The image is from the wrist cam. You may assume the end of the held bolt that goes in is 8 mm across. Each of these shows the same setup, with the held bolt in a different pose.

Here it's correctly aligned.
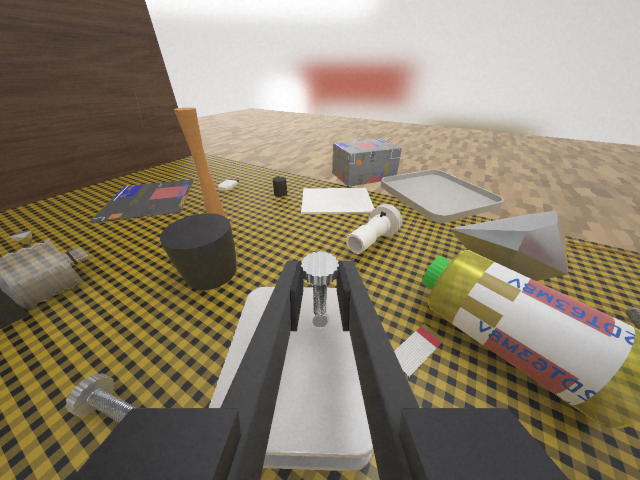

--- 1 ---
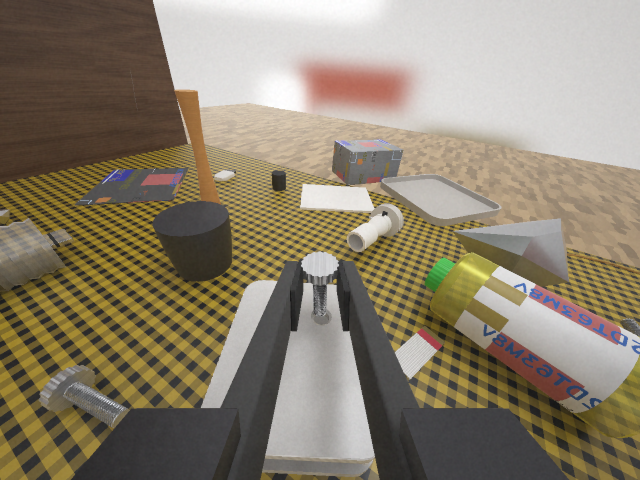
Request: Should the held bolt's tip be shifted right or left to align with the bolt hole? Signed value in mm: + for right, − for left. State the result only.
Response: 1

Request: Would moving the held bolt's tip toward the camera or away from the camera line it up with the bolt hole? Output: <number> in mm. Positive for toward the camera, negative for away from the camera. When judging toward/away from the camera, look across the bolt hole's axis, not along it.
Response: 3

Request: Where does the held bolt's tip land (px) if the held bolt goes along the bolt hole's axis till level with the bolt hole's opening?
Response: (319,312)

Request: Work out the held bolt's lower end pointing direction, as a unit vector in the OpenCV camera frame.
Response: [0.00, 0.81, 0.59]

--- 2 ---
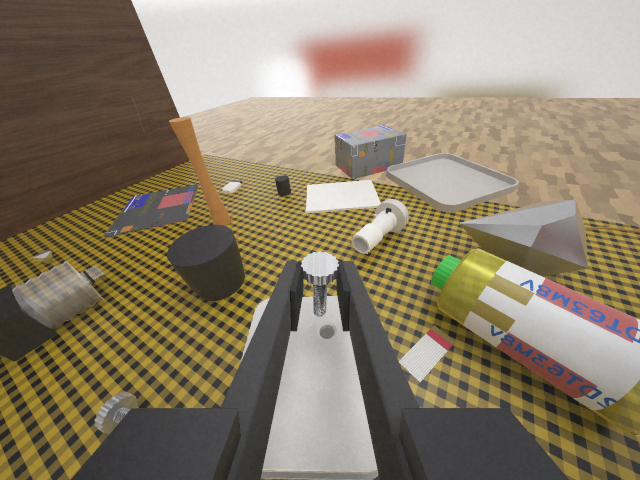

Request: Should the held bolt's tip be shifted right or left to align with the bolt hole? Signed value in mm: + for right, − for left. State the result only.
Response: 3

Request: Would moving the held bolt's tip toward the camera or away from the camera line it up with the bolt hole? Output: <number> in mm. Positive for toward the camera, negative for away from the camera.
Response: 5

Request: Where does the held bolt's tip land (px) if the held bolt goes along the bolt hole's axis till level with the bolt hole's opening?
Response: (321,324)

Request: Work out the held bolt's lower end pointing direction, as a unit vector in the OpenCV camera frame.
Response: [0.00, 0.81, 0.59]

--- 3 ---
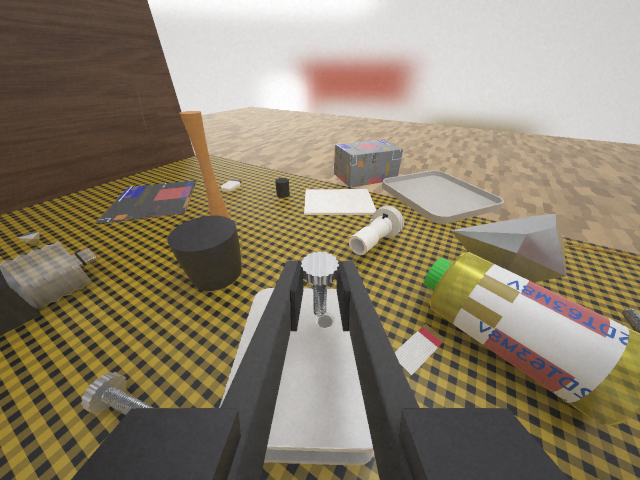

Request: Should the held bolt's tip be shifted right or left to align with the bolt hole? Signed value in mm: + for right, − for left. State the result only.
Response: 3

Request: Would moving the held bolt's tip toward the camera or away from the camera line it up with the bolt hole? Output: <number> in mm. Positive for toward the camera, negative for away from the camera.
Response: -3

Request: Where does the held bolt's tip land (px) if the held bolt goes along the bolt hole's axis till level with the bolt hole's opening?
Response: (319,323)

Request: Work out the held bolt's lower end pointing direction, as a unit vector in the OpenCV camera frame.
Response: [0.00, 0.81, 0.59]

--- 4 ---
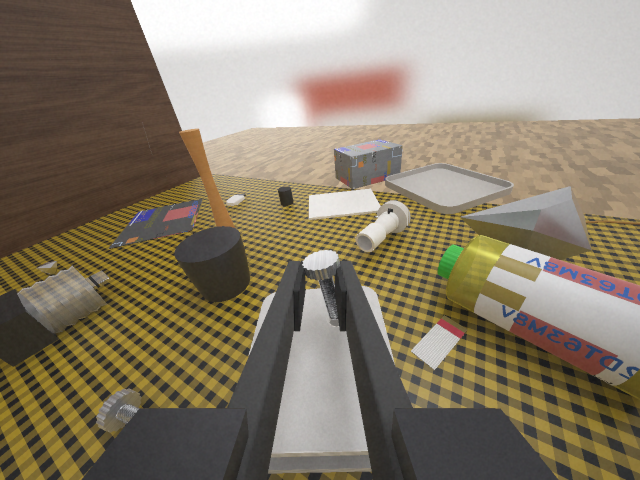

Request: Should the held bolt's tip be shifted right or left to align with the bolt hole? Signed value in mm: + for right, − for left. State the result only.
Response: 0

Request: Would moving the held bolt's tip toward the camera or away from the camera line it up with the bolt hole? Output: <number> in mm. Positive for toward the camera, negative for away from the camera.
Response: -4

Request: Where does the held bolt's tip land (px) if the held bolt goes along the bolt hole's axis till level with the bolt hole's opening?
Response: (336,323)

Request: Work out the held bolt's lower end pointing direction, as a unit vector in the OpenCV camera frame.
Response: [0.23, 0.87, 0.43]
